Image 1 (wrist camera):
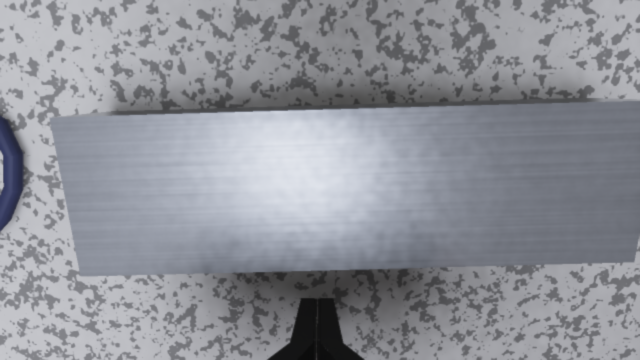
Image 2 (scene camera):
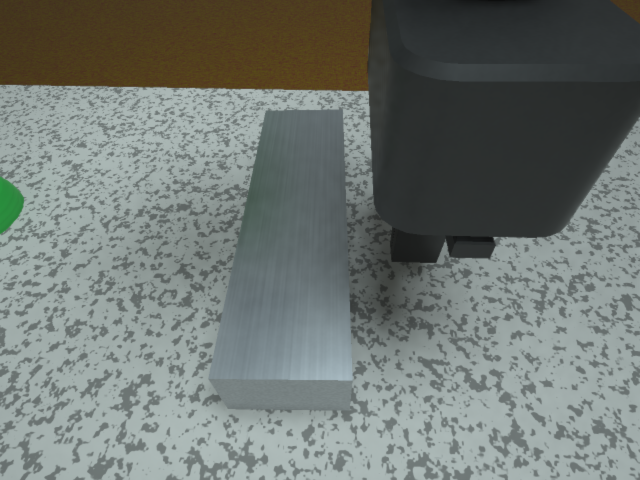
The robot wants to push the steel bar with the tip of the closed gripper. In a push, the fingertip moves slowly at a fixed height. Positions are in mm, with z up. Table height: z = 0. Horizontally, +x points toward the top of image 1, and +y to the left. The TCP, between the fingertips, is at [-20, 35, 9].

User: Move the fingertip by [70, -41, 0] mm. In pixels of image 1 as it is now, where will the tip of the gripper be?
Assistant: [454, 114]

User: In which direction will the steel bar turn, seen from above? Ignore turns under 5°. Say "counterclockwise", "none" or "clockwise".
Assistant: counterclockwise
